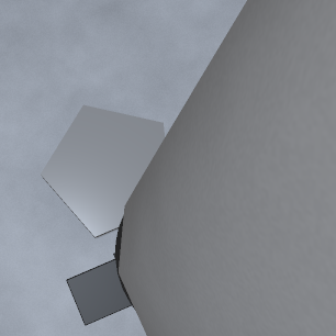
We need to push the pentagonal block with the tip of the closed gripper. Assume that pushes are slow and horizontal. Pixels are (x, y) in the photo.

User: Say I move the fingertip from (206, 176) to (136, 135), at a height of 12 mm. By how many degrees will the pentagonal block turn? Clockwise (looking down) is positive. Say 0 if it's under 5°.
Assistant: -29
